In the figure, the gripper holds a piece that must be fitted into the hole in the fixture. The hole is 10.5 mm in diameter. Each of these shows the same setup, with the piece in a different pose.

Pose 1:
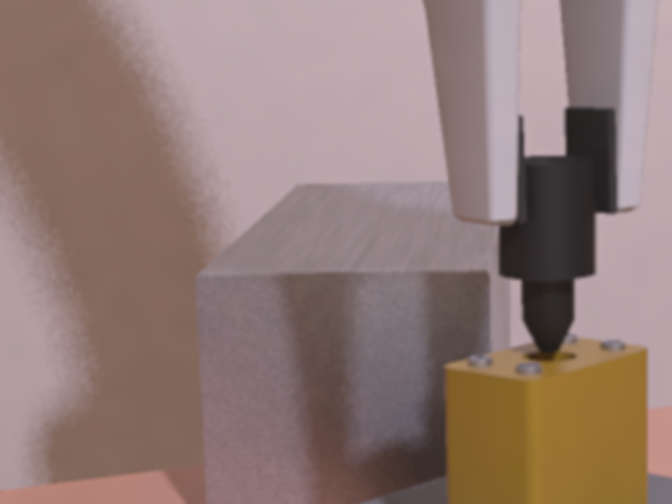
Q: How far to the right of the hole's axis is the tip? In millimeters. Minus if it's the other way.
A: 0.0
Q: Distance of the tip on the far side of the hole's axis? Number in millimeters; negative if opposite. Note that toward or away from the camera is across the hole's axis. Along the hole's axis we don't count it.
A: 0.1
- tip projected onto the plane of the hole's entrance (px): (548, 356)

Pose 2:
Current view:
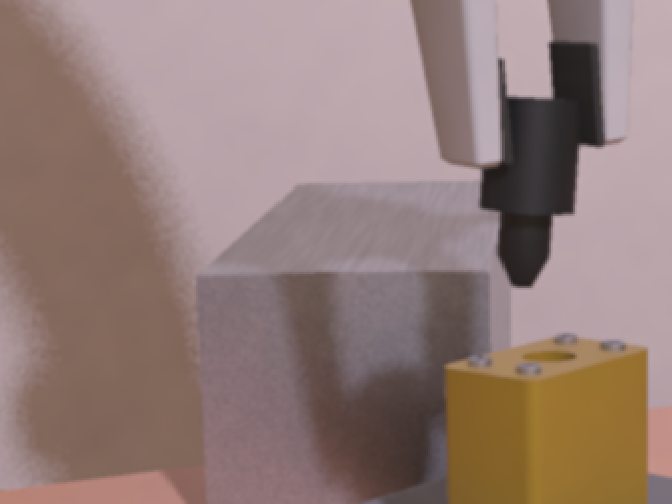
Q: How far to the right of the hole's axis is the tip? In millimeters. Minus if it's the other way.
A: -5.2
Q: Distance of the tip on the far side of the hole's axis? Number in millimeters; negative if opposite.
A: 7.8
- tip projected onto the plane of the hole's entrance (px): (522, 348)

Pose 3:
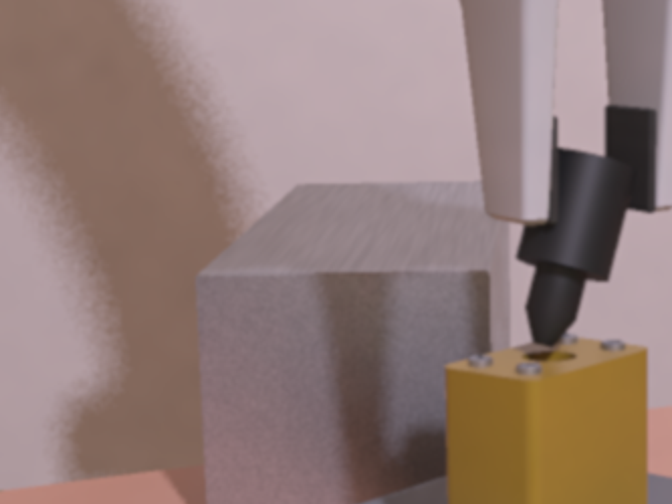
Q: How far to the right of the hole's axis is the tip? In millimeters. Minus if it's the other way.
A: -1.2
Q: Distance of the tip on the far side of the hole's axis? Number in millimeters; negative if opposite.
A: -0.6
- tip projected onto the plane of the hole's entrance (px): (542, 357)

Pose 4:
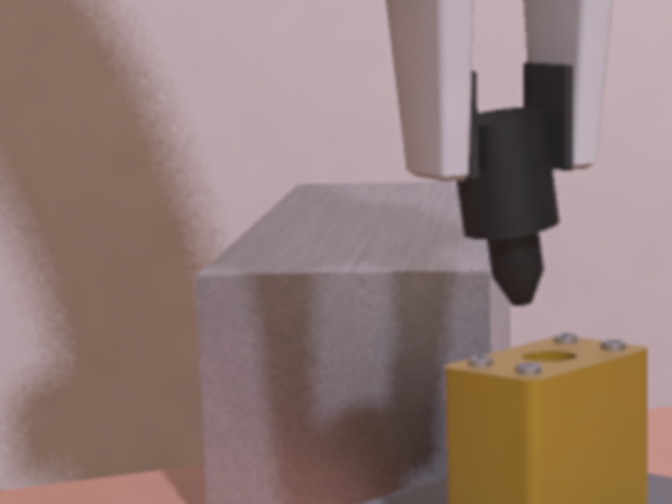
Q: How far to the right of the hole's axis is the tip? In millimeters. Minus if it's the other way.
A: -5.0
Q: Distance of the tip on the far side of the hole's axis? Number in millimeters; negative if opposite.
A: 2.8
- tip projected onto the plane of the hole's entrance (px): (522, 353)

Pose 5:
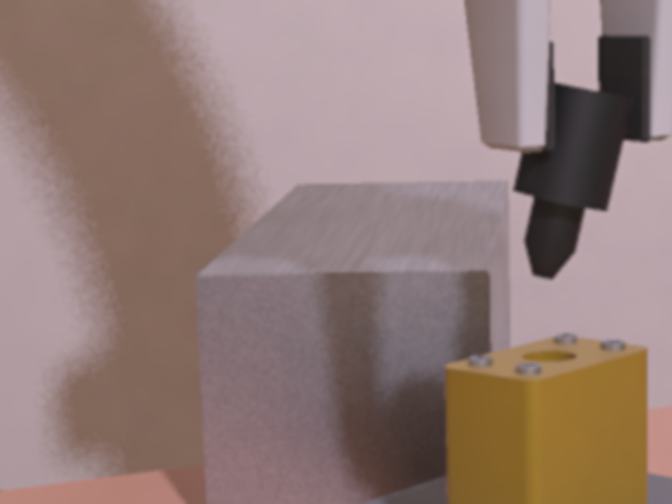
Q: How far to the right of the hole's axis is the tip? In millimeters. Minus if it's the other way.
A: -1.1
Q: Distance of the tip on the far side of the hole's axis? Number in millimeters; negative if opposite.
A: 2.1
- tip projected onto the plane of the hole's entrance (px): (543, 354)

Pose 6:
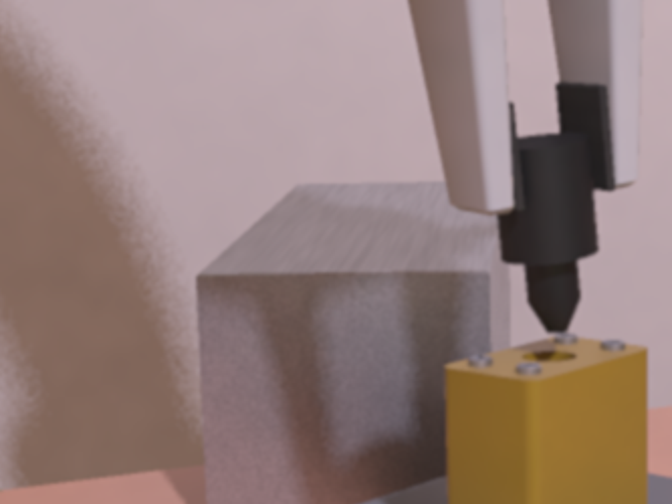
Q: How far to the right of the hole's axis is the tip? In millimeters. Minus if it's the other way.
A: 1.6
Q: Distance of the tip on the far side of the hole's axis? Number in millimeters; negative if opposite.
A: -1.9
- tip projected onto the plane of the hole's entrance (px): (557, 358)

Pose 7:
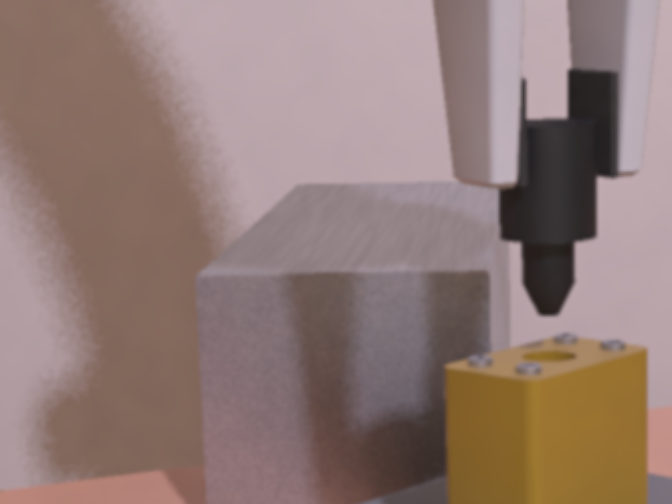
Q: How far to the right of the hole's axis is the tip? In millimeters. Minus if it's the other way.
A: 0.0
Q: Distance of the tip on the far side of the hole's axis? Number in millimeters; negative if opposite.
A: 0.0
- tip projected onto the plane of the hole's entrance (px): (549, 356)

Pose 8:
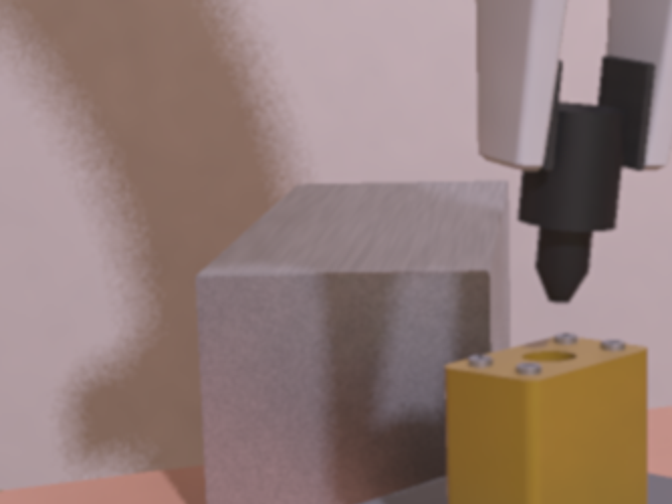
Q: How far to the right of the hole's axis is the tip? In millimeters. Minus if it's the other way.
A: 1.9
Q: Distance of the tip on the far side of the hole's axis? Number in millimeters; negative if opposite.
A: -3.7
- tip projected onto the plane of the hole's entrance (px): (559, 360)
